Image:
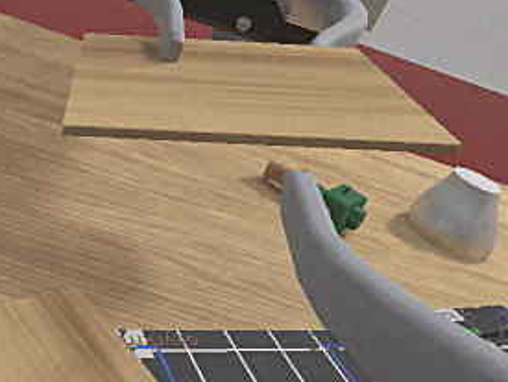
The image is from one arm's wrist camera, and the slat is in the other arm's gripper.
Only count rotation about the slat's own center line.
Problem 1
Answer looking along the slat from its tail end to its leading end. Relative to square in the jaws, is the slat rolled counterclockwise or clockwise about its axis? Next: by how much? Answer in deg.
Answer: 16° clockwise
